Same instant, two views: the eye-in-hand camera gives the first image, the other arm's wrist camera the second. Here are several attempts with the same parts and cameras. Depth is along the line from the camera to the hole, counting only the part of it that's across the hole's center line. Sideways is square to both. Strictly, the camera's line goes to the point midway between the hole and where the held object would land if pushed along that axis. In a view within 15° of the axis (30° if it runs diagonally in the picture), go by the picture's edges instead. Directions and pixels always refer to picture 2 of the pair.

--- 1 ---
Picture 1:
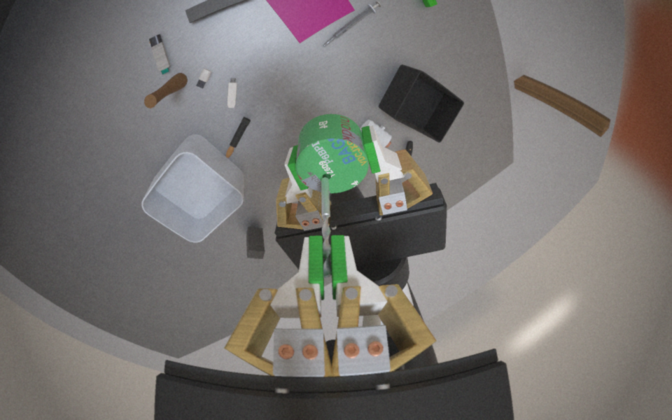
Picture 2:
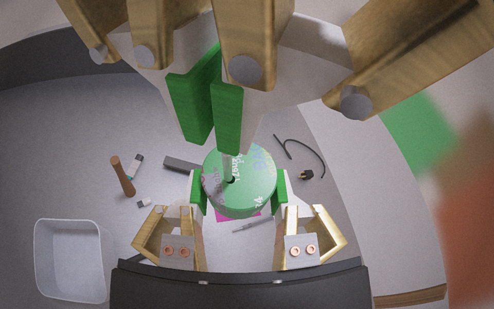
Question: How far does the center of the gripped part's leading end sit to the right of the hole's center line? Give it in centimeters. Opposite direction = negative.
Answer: -0.1
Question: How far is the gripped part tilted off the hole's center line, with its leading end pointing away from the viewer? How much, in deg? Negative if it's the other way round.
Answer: 0
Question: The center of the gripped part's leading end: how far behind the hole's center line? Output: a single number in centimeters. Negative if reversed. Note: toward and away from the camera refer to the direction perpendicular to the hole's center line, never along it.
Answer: 0.0
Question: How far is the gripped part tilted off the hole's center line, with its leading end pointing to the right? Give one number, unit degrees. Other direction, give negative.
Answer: 0
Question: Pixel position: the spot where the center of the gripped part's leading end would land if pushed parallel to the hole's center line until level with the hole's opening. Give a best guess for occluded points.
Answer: [228, 179]
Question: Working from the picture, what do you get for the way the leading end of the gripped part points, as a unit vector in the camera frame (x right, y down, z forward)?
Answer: [-0.07, 0.48, 0.87]

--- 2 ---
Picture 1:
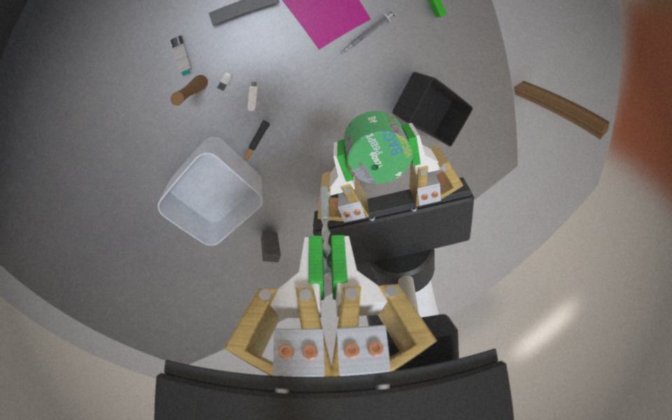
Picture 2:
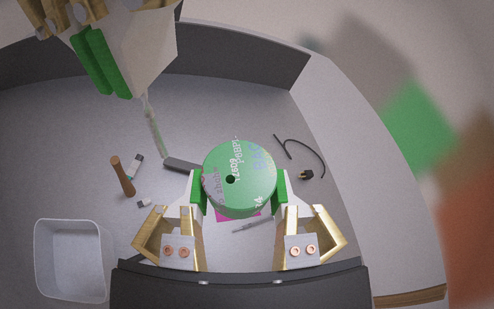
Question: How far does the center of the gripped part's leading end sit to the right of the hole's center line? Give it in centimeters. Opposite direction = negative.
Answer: -2.6
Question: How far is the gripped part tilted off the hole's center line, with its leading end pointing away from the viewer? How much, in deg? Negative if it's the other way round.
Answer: -4
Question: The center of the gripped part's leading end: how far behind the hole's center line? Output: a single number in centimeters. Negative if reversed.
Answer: 1.9
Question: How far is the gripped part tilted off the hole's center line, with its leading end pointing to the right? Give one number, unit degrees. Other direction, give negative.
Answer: -5
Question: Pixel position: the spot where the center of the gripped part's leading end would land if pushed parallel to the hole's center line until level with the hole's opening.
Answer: [172, 167]
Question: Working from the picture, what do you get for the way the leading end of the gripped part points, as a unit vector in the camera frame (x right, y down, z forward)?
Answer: [-0.12, 0.57, 0.82]

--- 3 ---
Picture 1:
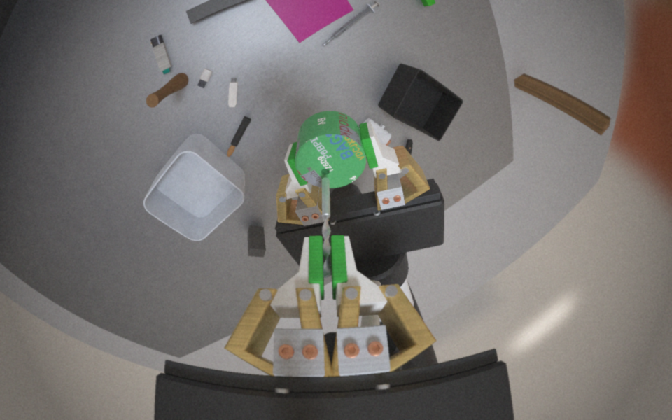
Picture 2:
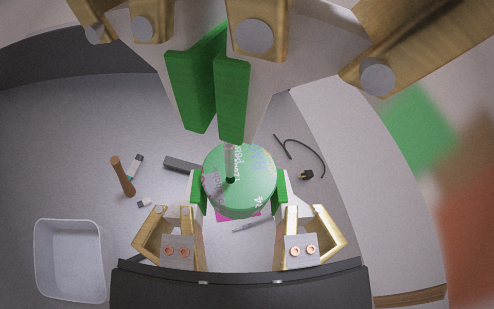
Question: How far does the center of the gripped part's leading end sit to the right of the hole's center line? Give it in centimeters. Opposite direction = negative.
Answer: 0.0
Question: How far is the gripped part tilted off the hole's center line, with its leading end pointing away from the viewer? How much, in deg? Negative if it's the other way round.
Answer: 0
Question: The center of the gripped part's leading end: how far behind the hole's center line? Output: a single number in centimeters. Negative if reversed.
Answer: 0.0
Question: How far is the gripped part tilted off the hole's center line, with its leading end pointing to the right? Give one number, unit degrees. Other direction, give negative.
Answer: 0
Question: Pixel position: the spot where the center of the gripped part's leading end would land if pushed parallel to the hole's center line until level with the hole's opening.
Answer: [230, 179]
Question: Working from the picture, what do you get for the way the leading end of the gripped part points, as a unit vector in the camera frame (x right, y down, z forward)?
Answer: [-0.07, 0.48, 0.87]

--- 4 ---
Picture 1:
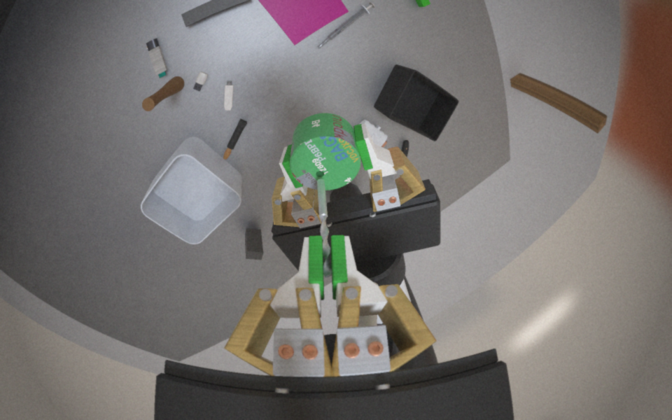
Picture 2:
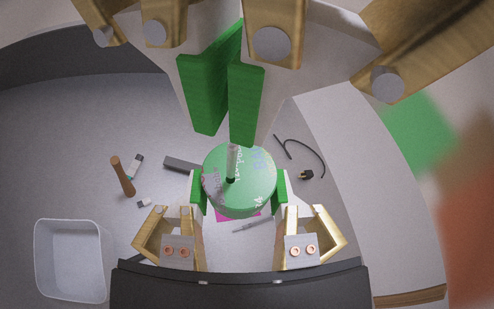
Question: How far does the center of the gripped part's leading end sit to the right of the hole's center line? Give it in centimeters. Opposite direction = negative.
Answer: 0.0
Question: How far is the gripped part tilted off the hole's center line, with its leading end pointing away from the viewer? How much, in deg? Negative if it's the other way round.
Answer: 0
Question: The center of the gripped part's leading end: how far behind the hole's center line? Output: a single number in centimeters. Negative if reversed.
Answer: 0.0
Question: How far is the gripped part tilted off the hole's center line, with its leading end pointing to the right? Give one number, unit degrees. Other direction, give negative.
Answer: -2
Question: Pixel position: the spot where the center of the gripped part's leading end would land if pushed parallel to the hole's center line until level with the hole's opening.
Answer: [230, 179]
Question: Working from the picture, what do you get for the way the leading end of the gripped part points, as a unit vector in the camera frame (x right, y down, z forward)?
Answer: [-0.11, 0.48, 0.87]

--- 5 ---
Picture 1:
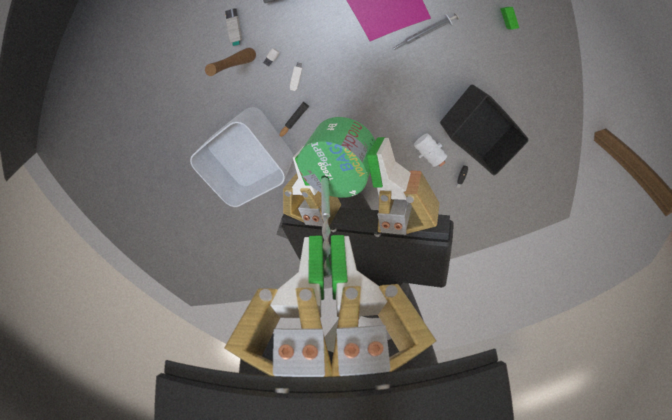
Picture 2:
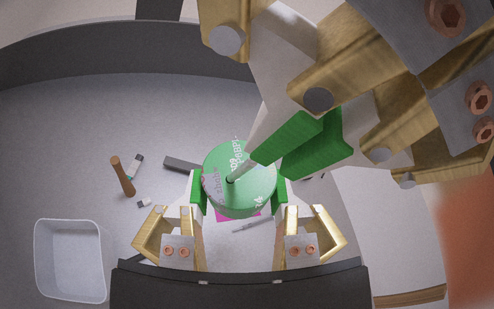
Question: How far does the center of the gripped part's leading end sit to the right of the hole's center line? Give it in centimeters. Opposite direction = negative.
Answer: 0.0
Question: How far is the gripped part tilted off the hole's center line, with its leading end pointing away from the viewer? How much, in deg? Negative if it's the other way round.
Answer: 7
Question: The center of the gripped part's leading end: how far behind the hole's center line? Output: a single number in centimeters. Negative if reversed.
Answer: 0.0
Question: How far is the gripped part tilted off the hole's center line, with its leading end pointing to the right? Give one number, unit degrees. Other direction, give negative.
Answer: -20
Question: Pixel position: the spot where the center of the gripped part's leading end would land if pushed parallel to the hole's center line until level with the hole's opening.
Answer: [230, 179]
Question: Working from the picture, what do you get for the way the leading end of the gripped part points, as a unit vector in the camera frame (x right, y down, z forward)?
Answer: [-0.41, 0.36, 0.84]
